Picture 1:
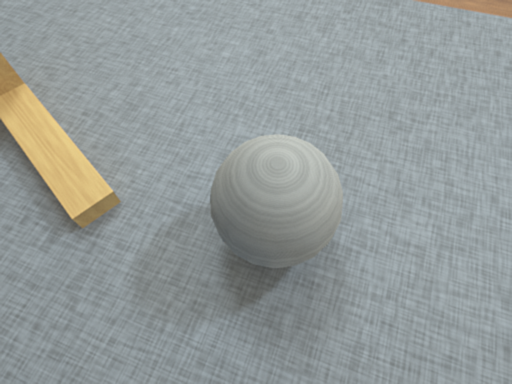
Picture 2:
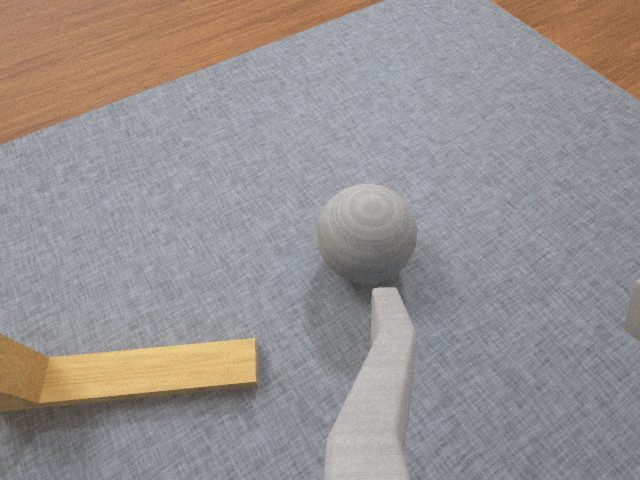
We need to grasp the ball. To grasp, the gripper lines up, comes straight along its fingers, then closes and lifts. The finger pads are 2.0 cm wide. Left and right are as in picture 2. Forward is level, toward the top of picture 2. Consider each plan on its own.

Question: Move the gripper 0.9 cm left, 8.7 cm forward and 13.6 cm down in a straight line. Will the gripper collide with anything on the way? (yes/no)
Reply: yes

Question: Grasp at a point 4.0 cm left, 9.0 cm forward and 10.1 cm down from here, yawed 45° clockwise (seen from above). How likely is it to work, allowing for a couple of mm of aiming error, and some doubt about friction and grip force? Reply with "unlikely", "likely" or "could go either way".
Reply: could go either way

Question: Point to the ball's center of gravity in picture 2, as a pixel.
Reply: [366, 234]

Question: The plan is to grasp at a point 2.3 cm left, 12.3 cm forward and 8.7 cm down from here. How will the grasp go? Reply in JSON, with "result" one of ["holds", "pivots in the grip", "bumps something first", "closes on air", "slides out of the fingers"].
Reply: {"result": "slides out of the fingers"}

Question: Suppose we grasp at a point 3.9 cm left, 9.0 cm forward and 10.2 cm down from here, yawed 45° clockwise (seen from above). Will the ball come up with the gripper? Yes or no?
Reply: Yes

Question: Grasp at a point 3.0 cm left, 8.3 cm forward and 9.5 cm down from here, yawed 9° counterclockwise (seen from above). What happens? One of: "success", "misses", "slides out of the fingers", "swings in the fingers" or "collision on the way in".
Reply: slides out of the fingers
